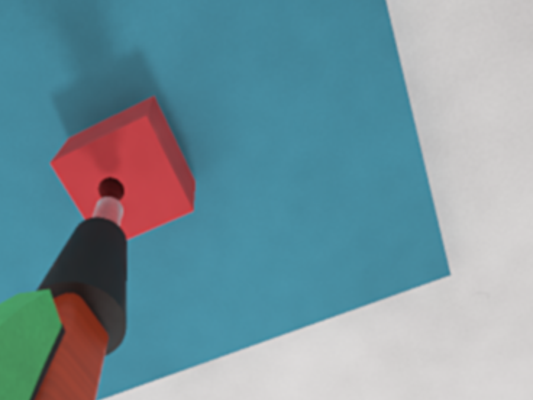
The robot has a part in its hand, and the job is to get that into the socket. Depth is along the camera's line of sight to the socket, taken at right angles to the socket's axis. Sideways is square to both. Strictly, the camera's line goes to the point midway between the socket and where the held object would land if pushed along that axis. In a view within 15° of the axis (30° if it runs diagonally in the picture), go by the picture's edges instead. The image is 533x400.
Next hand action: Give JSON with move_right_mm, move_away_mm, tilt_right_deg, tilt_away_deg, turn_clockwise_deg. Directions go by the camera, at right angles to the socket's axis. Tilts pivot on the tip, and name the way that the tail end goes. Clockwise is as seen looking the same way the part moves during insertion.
{"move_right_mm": -1.3, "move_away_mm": 1.0, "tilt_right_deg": -2, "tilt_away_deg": -3, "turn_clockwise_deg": 0}
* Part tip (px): (109, 209)
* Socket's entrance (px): (111, 190)
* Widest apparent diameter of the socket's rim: 28 px
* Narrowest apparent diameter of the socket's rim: 25 px
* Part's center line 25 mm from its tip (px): (92, 267)
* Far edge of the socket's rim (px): (106, 201)
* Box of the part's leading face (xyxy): [96, 196, 123, 221]
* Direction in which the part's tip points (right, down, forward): [-0.01, -0.62, 0.79]
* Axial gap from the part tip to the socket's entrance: 13 mm
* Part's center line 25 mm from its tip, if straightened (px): (89, 260)
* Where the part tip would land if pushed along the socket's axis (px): (117, 188)
